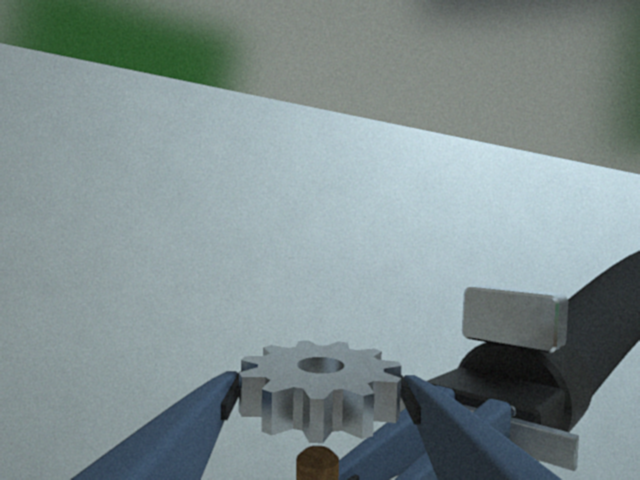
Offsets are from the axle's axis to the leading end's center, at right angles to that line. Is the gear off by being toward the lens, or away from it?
Away from the lens, 5.7 mm.

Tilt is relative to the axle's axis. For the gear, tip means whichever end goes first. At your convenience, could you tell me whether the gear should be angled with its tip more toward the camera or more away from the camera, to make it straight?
Toward

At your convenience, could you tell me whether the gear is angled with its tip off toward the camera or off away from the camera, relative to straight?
Away

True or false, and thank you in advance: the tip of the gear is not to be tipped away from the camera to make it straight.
True
